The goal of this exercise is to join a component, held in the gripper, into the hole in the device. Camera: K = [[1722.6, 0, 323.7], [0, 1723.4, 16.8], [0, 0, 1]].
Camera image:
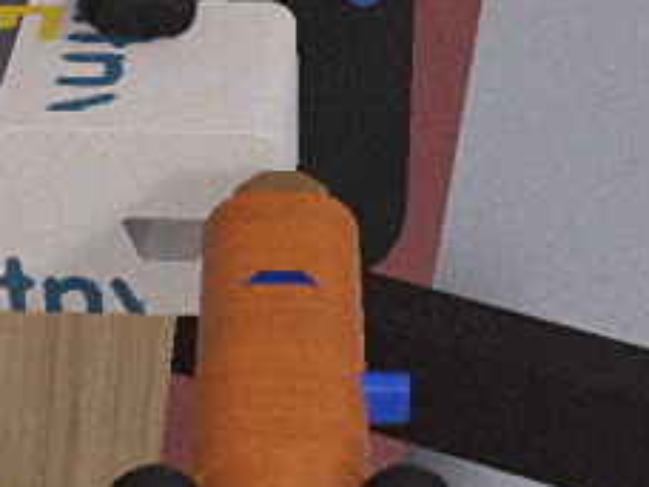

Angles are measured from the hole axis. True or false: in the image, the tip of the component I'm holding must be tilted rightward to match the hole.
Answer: True
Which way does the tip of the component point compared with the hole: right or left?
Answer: Left
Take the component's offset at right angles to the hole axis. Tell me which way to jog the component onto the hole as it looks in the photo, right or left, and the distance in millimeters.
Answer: Left, 9.2 millimeters
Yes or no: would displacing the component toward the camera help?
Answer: No
